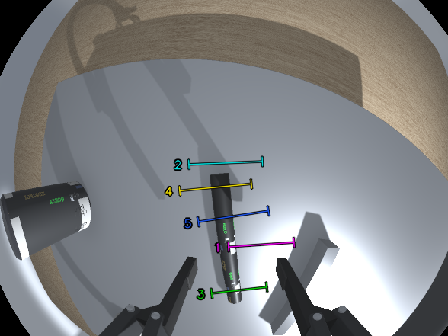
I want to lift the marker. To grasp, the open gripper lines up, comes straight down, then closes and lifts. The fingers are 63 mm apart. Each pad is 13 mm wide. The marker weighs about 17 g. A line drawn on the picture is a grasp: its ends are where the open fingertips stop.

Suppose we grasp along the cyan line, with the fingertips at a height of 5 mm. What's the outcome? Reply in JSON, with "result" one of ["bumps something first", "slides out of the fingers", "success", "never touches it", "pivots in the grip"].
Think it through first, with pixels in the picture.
Open fingertips: (188, 164) and (262, 161)
Way in: clear.
Between the pads: nothing. They close 2 mm to the side of it.
Answer: {"result": "never touches it"}
